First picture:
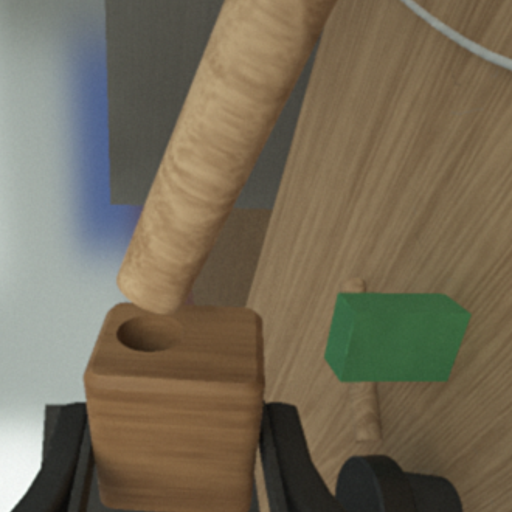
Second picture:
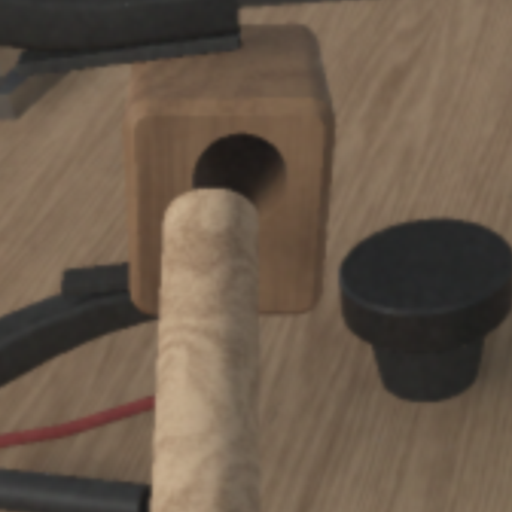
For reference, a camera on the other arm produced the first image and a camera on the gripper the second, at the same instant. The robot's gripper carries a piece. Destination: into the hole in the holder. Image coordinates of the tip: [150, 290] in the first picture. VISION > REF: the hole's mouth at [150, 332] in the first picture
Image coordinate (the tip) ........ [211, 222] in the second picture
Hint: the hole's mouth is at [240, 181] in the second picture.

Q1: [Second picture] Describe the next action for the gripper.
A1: Tilt the piece's rear end 23° toward the camera, pivoting on its tip. Move the piece 4 mm right and 1 mm toward the camera. Then slide it straight in.
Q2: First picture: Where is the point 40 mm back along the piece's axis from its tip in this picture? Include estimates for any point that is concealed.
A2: [265, 32]
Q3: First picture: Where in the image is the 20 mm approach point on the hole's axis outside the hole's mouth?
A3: [146, 229]
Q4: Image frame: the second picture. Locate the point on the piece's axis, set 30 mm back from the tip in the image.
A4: [207, 424]
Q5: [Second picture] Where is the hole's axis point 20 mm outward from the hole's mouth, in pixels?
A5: [243, 249]
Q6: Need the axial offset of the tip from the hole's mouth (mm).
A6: 11 mm
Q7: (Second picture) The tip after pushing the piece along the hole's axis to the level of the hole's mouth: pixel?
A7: [211, 187]
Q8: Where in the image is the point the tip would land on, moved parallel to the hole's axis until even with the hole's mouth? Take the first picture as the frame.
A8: [152, 344]
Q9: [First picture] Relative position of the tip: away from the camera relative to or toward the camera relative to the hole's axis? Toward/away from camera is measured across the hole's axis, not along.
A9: toward
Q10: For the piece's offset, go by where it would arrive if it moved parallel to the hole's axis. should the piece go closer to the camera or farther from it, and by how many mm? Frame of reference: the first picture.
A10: farther from the camera, 4 mm
